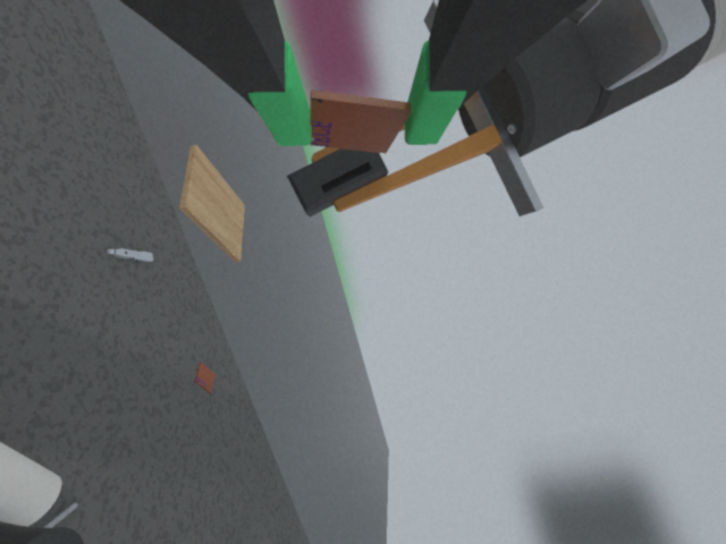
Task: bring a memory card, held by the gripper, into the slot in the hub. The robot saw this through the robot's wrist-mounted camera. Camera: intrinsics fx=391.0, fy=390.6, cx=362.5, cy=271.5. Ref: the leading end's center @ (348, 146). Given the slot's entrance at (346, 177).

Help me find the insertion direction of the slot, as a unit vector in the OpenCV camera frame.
[-0.02, -0.03, 1.00]

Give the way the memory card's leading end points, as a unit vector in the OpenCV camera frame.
[-0.13, 0.02, 0.99]

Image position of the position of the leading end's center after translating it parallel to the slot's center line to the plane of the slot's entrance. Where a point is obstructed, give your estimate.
(351, 184)

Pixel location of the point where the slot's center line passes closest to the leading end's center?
(341, 135)

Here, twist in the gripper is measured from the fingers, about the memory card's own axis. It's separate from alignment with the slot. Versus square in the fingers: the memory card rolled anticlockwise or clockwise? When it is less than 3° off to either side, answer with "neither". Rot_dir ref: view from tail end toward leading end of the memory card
Clockwise

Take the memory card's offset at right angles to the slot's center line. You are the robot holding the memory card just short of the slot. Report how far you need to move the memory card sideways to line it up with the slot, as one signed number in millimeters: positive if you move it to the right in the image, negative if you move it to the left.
-2.2 mm

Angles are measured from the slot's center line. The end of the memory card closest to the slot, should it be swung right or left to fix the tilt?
It should be swung right.

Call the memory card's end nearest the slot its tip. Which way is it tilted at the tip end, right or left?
left

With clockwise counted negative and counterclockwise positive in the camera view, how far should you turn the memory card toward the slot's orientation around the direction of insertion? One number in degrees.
+31°

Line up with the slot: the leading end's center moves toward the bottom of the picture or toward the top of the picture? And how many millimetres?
3.5 mm up

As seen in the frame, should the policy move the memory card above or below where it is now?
Above

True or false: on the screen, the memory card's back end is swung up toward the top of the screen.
True
